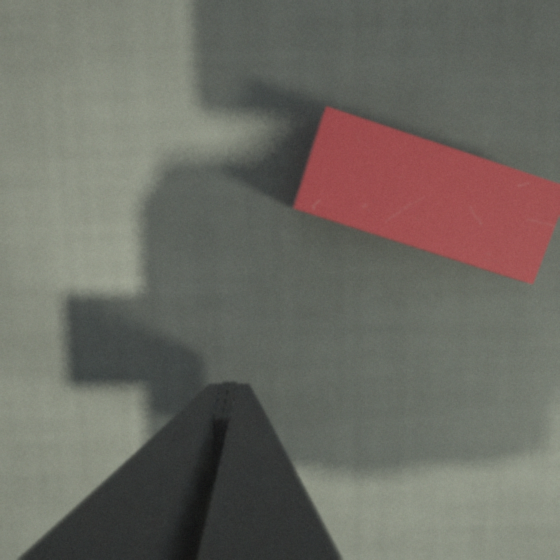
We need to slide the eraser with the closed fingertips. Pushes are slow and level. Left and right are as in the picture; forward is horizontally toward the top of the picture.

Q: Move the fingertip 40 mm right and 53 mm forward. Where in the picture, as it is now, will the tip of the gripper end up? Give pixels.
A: [398, 193]

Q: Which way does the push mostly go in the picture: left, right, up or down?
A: up

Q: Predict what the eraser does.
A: It slides, and turns clockwise by about 25° (seen from above).
